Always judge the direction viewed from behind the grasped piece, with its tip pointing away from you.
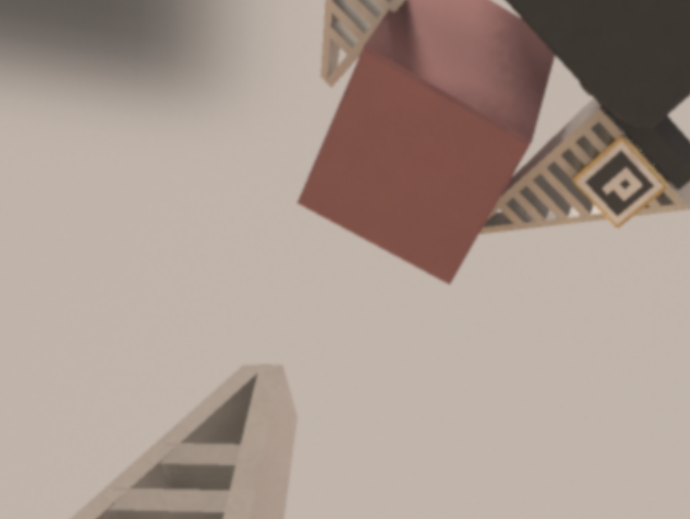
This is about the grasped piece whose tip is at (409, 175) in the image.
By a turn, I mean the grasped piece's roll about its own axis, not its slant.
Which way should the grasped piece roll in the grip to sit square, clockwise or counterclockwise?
counterclockwise
